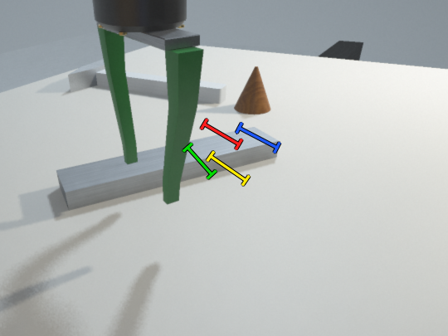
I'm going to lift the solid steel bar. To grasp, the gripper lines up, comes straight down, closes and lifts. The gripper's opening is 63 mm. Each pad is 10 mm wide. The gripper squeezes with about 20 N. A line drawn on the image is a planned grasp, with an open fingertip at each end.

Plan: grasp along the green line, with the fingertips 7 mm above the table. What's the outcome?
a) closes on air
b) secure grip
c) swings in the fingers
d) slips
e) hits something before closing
c
